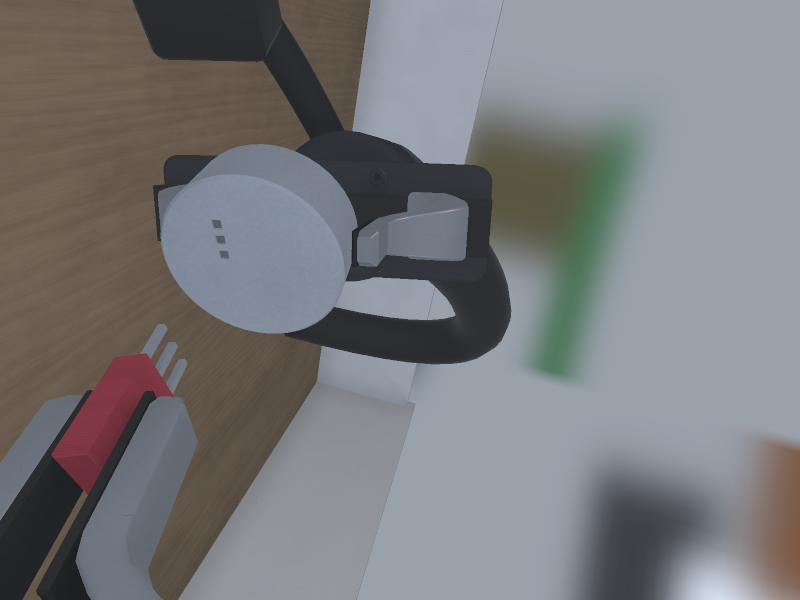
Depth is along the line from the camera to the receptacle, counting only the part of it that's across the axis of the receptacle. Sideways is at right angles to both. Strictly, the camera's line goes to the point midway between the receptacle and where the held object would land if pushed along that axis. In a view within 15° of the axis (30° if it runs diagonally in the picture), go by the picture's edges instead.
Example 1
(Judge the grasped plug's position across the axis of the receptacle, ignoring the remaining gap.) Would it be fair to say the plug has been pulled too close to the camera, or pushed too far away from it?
pulled

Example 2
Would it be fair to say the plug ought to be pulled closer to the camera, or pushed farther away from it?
pushed

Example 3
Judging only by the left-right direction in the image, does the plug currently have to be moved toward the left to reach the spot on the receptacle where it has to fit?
Yes

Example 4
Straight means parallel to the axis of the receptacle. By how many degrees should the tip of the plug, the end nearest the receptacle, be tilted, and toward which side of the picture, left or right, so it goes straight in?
4° to the right

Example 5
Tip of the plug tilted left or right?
Left

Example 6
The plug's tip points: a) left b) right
a

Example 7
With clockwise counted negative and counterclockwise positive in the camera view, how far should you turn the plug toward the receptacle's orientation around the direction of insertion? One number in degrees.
-10°

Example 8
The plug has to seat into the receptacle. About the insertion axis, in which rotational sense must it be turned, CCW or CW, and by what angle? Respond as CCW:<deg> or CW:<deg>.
CW:10

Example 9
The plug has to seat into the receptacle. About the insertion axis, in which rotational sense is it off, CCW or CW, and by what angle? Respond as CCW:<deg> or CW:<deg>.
CCW:10

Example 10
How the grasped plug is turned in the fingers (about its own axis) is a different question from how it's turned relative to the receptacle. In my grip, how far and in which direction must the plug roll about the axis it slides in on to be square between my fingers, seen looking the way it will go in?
11° clockwise

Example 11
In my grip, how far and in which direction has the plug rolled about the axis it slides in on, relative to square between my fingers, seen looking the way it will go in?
11° counterclockwise
